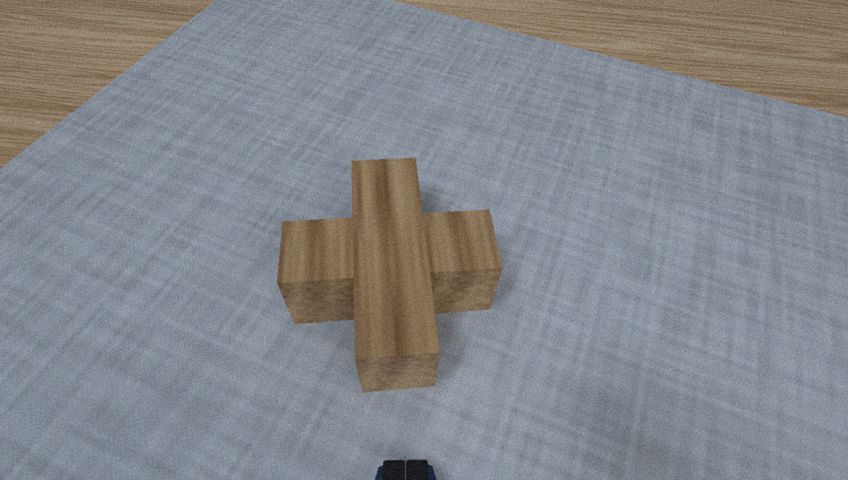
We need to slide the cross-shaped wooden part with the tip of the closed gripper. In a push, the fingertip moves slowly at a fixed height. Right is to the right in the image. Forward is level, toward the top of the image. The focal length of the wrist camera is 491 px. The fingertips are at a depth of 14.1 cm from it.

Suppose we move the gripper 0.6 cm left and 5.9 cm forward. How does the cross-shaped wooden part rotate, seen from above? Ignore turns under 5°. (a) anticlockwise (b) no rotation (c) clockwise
b
